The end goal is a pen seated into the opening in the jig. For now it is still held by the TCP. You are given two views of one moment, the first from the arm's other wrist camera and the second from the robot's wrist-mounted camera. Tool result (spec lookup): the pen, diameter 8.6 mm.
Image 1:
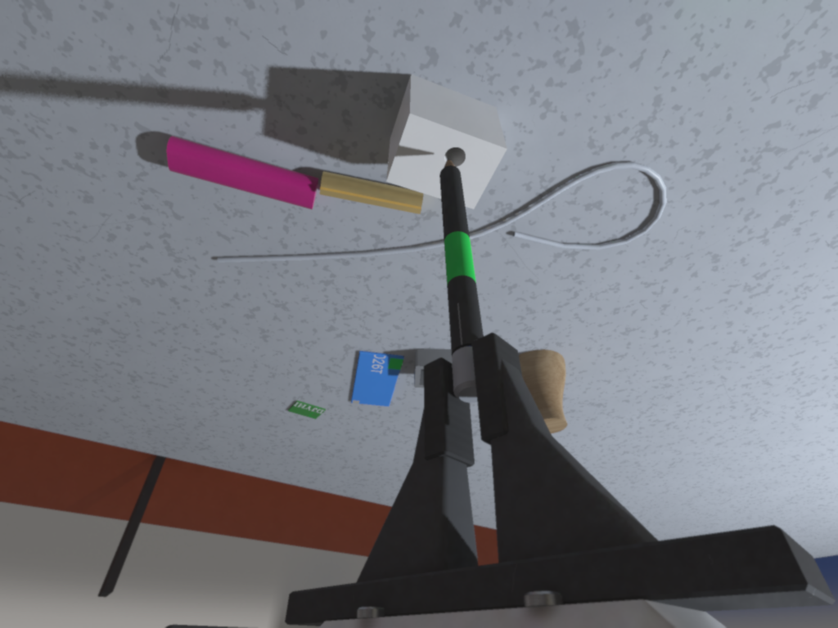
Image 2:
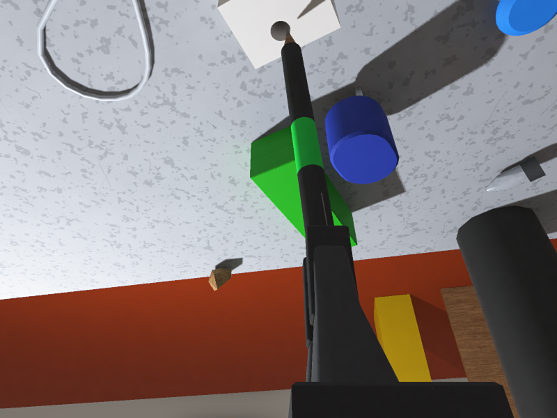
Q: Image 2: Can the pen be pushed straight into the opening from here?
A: No. Swing the pen's back end 3° to the left and 3° nearer to the camera, pivoting on its leading end. Move the pen 3.3 mm to the left and 1.1 mm further from the camera. Then push it straight in.
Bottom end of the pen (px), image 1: [448, 158]
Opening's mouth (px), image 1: [455, 157]
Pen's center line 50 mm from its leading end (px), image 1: [455, 224]
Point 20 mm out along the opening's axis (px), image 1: [457, 182]
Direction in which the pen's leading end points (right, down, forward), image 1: [0.00, -0.71, 0.70]
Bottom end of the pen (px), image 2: [288, 32]
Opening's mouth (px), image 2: [280, 31]
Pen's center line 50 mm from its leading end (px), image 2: [300, 107]
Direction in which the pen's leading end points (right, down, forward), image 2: [-0.07, -0.82, 0.57]
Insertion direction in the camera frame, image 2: [-0.02, -0.79, 0.61]
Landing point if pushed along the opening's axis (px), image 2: [287, 28]
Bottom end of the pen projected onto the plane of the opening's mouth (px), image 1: [448, 154]
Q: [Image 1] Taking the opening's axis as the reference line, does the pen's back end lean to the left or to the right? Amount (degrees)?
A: 0°
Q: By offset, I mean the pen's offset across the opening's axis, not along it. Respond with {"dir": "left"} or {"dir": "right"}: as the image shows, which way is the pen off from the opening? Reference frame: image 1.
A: {"dir": "left"}
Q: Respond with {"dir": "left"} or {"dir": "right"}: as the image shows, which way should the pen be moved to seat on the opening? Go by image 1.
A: {"dir": "right"}
